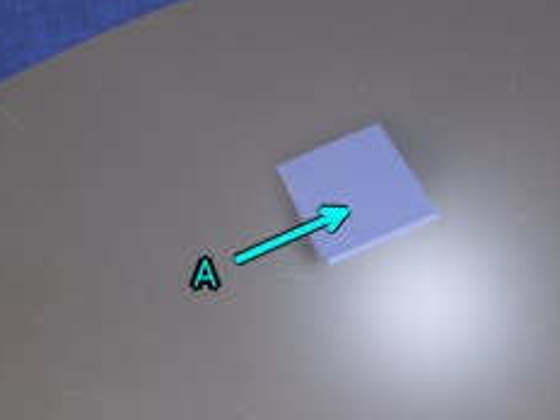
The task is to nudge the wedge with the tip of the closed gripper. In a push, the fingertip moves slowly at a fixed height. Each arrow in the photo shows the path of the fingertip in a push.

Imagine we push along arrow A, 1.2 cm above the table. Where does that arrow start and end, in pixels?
From (238, 259) to (344, 211)

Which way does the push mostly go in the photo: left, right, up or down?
right

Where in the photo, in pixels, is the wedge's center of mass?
(359, 204)

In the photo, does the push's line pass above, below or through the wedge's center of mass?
Through it

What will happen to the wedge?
It slides along with almost no turn.
